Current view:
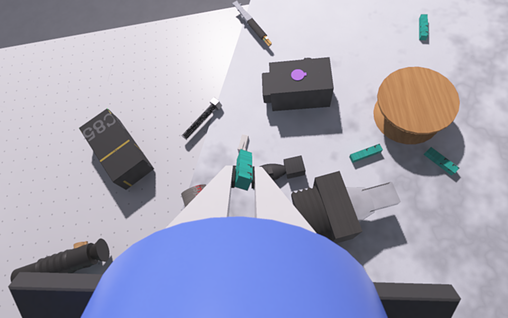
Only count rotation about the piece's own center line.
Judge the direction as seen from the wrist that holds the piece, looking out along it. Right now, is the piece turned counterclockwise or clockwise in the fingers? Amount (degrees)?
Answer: Clockwise, 17 degrees
